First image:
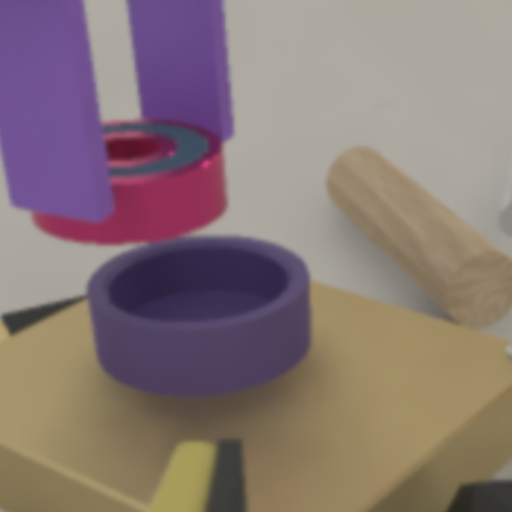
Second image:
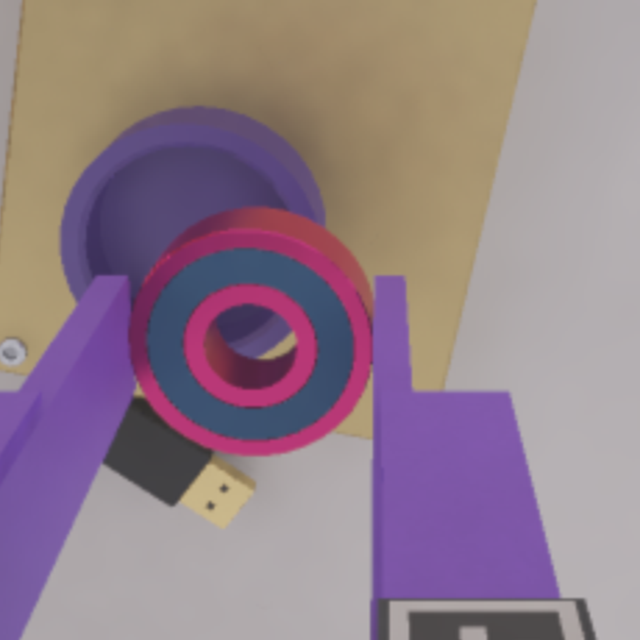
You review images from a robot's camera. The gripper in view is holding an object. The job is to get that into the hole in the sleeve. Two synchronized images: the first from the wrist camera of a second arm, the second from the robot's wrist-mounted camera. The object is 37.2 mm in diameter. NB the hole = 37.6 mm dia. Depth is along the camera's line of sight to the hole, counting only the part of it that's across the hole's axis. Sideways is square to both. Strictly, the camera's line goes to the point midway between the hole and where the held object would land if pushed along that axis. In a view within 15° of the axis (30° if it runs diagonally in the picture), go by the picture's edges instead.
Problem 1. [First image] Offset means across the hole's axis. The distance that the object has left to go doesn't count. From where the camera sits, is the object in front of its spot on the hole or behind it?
in front
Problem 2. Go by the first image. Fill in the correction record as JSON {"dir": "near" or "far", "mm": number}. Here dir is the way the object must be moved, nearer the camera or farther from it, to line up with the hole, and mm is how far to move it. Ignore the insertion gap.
{"dir": "far", "mm": 9}
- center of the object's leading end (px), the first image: [130, 207]
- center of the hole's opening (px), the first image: [198, 278]
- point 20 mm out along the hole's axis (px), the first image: [189, 186]
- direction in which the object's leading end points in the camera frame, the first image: [0.01, 0.85, 0.53]
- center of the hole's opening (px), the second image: [190, 252]
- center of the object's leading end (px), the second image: [259, 318]
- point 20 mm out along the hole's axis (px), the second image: [169, 292]
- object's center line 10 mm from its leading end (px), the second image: [251, 343]
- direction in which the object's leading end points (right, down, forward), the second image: [0.03, -0.31, 0.95]
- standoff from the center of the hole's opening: 20 mm
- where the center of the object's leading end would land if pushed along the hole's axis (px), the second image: [272, 275]
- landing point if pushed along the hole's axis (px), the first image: [143, 303]
